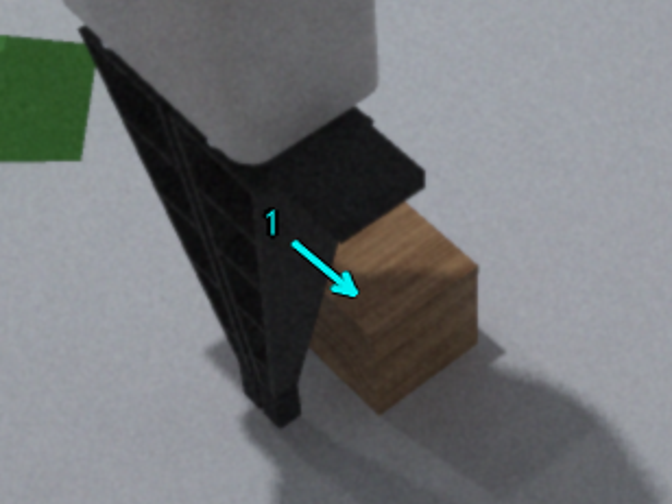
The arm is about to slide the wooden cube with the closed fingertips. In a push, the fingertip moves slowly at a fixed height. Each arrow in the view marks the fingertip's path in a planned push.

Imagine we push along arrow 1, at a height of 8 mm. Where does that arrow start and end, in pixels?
From (295, 244) to (353, 292)

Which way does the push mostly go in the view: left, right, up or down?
right

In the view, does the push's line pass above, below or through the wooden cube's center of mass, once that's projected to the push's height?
Through it

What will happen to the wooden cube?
It slides along with almost no turn.
